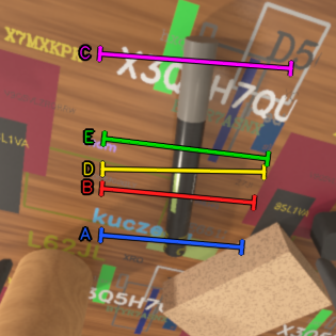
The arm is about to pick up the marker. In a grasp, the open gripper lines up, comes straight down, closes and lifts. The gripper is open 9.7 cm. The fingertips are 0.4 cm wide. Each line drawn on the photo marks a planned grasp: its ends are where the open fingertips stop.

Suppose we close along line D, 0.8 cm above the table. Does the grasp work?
Yes.
